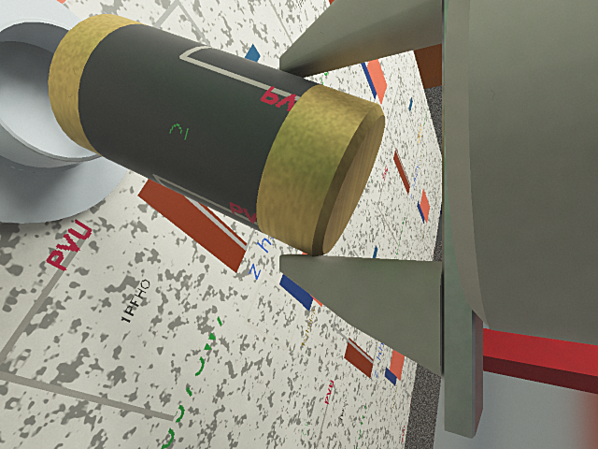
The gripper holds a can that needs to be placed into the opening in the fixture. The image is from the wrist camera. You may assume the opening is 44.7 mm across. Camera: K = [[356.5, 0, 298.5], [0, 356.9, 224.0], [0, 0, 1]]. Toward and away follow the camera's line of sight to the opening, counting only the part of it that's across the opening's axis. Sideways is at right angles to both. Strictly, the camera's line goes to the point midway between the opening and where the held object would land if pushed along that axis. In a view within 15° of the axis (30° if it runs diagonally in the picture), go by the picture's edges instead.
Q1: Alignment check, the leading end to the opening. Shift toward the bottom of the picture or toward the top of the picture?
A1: Up
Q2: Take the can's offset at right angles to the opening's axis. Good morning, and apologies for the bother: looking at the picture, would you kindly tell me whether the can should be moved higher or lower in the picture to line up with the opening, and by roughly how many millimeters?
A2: Higher, by 3.4 mm
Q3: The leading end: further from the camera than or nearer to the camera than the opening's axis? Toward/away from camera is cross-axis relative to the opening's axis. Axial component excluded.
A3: Further
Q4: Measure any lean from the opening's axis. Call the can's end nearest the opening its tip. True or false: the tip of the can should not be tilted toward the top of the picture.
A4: True
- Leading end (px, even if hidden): [109, 86]
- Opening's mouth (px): [65, 92]
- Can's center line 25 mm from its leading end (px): [170, 111]
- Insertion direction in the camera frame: [-0.83, 0.00, 0.55]
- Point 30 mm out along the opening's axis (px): [111, 72]
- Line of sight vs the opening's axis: 28.4 deg
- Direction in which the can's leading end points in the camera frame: [-0.88, -0.40, 0.25]
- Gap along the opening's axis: 20.3 mm
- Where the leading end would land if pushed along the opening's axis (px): [78, 99]
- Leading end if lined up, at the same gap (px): [95, 79]
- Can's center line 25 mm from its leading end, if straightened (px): [156, 68]
